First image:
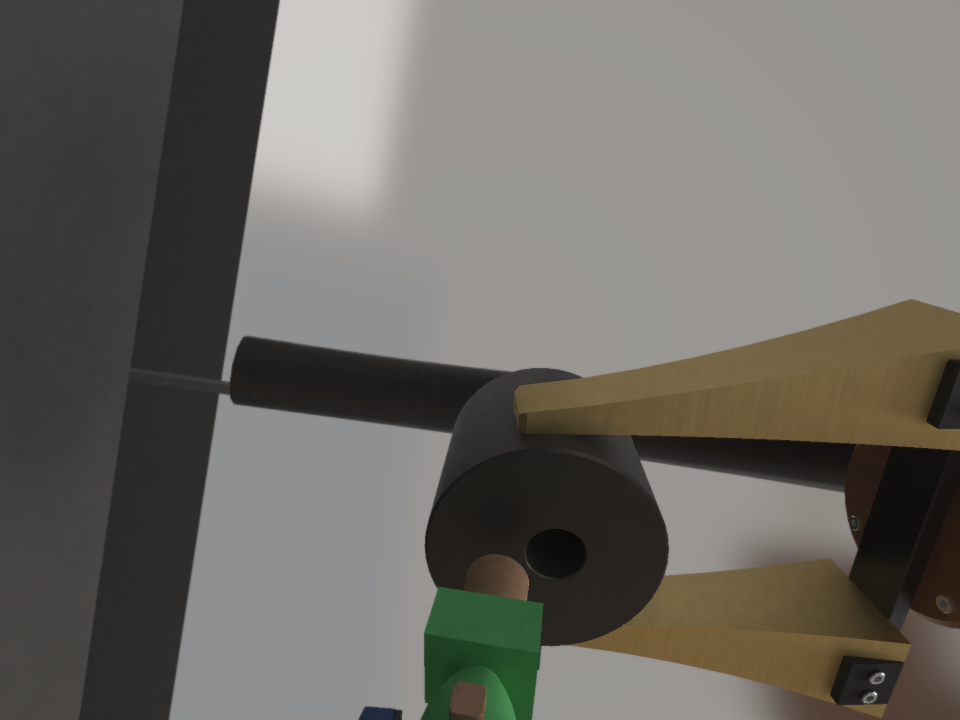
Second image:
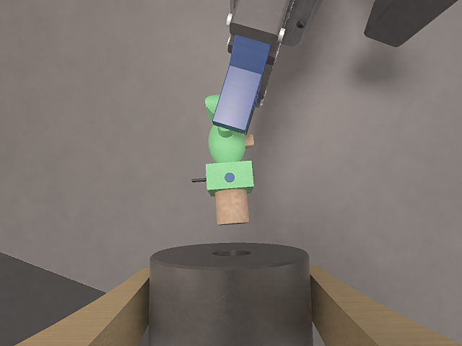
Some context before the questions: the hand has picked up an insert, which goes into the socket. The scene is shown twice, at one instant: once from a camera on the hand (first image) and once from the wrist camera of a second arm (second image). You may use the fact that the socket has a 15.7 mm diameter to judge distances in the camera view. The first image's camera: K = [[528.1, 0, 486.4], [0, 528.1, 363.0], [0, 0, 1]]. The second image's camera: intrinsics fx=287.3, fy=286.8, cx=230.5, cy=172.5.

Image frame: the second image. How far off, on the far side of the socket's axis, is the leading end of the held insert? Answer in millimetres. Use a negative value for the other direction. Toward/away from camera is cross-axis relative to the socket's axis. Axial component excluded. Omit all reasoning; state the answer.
15

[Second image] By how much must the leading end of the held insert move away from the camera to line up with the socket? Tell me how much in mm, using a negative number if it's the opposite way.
-15

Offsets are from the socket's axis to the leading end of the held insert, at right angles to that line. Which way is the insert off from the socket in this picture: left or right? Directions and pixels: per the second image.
right

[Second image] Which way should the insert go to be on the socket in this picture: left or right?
left

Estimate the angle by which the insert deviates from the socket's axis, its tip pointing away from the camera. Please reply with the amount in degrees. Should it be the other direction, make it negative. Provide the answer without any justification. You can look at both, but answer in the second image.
-5.3

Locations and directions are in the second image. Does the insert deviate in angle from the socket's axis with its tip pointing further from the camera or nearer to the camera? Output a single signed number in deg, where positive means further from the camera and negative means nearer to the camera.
-5.3

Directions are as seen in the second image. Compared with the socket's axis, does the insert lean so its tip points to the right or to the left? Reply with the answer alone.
right

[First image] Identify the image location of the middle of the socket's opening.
x=555, y=554

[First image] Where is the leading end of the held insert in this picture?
x=498, y=577

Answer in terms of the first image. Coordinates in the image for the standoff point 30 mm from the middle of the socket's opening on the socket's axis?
x=563, y=652

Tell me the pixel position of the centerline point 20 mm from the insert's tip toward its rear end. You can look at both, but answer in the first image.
x=484, y=649

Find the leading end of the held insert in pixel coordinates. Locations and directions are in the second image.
x=233, y=223

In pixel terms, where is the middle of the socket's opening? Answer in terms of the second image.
x=231, y=252

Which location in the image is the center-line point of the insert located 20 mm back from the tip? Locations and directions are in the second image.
x=230, y=181

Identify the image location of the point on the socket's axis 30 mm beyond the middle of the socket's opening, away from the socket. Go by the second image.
x=230, y=179

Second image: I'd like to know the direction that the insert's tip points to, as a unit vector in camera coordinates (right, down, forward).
[0.08, 0.97, -0.21]

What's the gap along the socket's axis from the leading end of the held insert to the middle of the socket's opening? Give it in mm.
11 mm

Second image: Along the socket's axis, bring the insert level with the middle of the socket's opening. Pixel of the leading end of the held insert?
x=233, y=247

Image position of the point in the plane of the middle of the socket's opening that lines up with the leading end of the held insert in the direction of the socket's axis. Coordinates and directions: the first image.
x=500, y=547

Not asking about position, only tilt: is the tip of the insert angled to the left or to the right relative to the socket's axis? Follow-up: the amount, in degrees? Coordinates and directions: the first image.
5.5° right

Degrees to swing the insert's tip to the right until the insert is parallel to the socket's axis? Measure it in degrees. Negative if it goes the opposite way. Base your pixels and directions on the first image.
-5.5
